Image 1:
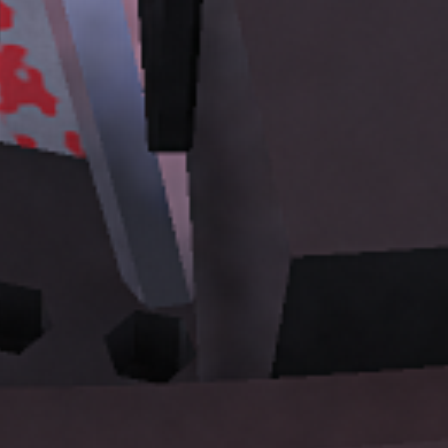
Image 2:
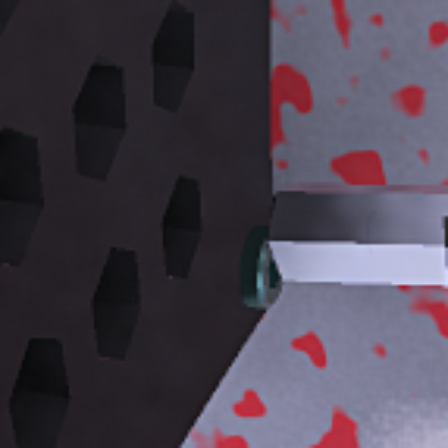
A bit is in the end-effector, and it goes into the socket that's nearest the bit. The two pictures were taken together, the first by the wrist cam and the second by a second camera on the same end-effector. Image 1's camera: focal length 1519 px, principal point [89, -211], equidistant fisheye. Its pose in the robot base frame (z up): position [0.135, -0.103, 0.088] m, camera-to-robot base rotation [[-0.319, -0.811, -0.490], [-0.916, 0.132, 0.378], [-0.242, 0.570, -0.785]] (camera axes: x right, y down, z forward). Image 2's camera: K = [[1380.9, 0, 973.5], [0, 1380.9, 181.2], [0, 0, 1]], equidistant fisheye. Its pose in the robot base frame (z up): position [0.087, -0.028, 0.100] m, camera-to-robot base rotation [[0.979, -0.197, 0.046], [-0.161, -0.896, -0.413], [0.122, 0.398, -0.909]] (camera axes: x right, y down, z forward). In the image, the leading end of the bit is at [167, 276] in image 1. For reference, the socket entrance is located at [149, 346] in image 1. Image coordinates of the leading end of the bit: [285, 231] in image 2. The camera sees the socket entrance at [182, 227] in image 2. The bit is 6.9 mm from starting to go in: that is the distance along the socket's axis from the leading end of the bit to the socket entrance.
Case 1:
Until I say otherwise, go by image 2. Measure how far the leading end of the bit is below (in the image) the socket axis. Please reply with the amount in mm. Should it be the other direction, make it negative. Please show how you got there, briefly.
Tip at [285, 231], socket at [182, 227]
Gap along the axis ≈ 6.9 mm
Pushed straight in, it lands at [196, 219]
Its miss has a component of 9.5 px toward the top of the picture
Scale that way ≈ 14.6 px/mm
Offset = 9.5 / 14.6 = 0.7 mm
Answer: -0.7

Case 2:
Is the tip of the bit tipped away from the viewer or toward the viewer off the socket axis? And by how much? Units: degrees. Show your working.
If it were straight, the bit would be seen about 72° from end-on
It's seen about 63° from end-on
Its rear end leans 72 - 63 = 9° toward the viewer, so its tip points away from the viewer
Answer: Away, 9 degrees

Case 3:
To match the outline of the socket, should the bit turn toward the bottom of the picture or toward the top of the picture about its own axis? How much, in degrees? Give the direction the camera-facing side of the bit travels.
Up, 16 degrees

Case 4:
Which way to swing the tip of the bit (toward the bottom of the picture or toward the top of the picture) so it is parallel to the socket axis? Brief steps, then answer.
Tip at [285, 231]
10 mm back along its center line: [416, 234]
If it were straight, that would be at [421, 248]
The difference has a component of 13.3 px toward the top of the picture
At about 14.88 px/mm, that's 13.3 / 14.88 = 0.9 mm
Its rear end leans asin(0.9 / 10) = 5° that way, so its tip points toward the bottom of the picture
Answer: Up

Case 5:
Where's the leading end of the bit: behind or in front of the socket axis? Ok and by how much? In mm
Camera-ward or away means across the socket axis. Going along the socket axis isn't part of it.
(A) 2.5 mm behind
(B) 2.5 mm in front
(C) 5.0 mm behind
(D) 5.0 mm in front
A

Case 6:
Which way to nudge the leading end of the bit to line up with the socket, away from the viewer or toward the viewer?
Toward
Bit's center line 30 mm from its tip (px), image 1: [107, 33]
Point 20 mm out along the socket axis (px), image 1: [159, 197]
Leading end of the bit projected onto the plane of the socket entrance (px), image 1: [163, 323]

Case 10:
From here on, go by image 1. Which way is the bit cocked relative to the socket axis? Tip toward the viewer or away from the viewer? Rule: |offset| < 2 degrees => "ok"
Away

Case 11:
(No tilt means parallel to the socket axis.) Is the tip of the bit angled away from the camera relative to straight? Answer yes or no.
yes

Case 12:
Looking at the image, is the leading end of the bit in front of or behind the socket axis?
Behind

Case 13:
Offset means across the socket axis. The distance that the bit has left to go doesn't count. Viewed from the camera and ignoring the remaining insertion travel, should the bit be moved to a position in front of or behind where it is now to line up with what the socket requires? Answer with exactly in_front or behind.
in_front
